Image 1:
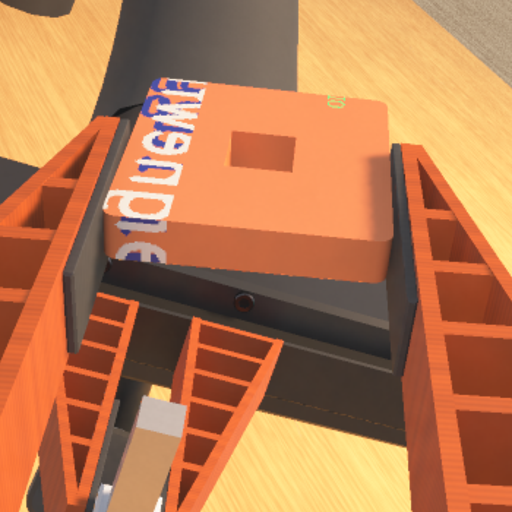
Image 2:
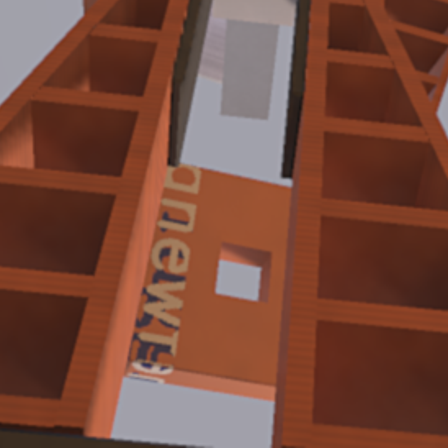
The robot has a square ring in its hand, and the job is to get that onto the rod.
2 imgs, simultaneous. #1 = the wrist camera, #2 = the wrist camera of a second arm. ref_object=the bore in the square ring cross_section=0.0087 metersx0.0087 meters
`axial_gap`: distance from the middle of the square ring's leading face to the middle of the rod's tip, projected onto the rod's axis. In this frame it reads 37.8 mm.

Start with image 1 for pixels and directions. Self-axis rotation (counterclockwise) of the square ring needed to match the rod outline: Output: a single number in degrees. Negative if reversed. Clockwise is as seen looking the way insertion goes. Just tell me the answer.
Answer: +1.4
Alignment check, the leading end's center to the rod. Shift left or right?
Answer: left
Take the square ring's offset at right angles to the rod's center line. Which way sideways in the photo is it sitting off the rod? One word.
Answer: right
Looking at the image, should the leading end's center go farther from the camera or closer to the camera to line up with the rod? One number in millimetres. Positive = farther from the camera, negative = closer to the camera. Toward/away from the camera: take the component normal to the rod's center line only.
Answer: -5.1
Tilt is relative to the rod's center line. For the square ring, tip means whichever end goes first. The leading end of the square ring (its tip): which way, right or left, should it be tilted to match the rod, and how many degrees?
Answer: Left, 13.1°
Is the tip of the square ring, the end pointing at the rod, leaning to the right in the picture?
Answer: Yes
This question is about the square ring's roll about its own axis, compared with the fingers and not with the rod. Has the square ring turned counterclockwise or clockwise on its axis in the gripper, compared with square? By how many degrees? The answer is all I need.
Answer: 1.4° clockwise
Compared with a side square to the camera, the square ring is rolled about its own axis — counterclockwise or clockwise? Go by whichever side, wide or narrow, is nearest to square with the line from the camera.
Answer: clockwise
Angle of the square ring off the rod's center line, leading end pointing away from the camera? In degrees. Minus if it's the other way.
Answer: +7.2
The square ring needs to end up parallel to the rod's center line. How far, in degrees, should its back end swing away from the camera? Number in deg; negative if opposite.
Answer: +7.2
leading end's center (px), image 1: (258, 192)
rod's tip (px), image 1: (162, 416)
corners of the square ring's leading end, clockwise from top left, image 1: (154, 116), (381, 139), (386, 286), (101, 259)
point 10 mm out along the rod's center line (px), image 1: (180, 365)
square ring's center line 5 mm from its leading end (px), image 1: (260, 161)
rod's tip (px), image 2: (246, 98)
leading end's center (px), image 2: (244, 272)
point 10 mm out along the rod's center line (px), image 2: (242, 141)
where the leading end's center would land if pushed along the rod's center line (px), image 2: (260, 128)
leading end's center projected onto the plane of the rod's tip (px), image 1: (182, 397)
